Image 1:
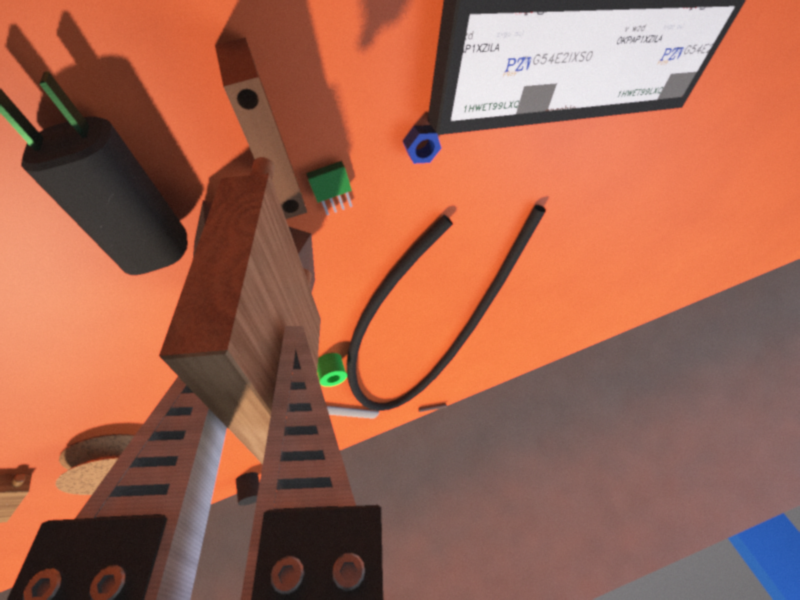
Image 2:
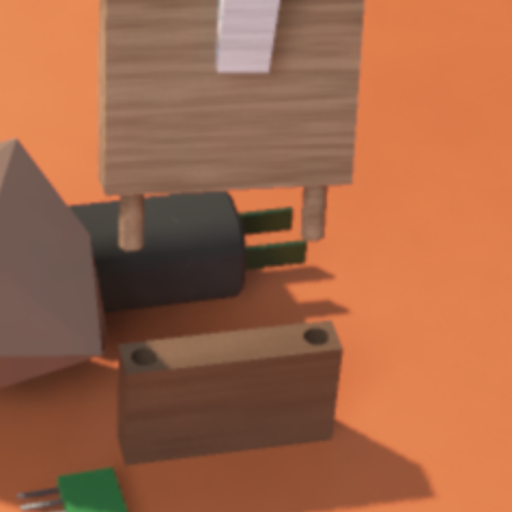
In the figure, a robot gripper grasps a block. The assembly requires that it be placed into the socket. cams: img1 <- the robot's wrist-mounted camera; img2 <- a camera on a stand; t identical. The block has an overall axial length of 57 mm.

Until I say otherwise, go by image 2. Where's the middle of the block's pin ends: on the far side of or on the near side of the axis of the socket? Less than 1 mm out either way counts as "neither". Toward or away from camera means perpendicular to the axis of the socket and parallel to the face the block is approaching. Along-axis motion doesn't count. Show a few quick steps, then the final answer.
Image 2: leading end at [222, 242], socket at [230, 346]
Image 1: leading end at [286, 225], socket at [271, 159]
Let g be the gap along the axis, d the offset away from image 2's camera, and s the offset to the right in image 2
s ≈ -3.2 mm
In image 2 it looks 20.8 mm out along the axis: 0.74 g + 0.67 d = 20.8
In image 1 it looks -1.2 mm across the axis (right is positive): -0.98 d + 0.18 s = -1.2
Solving: g = 27.5 mm, d = 0.6 mm
Final answer: neither
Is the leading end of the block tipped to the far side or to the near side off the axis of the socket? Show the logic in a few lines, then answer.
If it were straight, the block would be seen about 51° from end-on
It's seen about 67° from end-on
Its back end leans 67 - 51 = 16° to the far side, so its leading end points to the near side
Final answer: Near side
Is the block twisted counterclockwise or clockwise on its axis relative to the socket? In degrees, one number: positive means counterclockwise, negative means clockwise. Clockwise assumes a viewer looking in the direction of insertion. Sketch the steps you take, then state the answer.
Across its leading end, its midline runs from [119, 248] to [323, 237]
Matched to the socket, that would run from [120, 249] to [322, 236]
So it's rolled about 2° clockwise
Final answer: -2
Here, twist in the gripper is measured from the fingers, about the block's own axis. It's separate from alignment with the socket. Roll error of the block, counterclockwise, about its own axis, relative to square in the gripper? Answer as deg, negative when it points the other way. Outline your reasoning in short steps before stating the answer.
Across its leading end, its midline runs from [119, 248] to [323, 237]
Square in the fingers, that would run from [118, 244] to [325, 241]
So it's rolled about 6° counterclockwise
Final answer: +6
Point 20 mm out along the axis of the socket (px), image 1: [283, 198]
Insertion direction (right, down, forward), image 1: [-0.33, -0.74, 0.58]
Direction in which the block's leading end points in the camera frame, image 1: [-0.05, -0.77, 0.63]
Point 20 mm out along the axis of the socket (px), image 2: [235, 274]
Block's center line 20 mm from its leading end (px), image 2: [225, 149]
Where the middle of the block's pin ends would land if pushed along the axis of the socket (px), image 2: [215, 343]
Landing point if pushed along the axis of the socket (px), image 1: [270, 168]
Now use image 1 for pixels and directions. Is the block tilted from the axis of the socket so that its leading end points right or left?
Right
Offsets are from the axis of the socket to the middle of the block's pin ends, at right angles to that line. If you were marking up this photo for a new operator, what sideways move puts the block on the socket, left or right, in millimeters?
Right, 1.2 mm
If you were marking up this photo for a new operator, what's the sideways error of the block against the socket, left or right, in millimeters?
Left, 1.2 mm
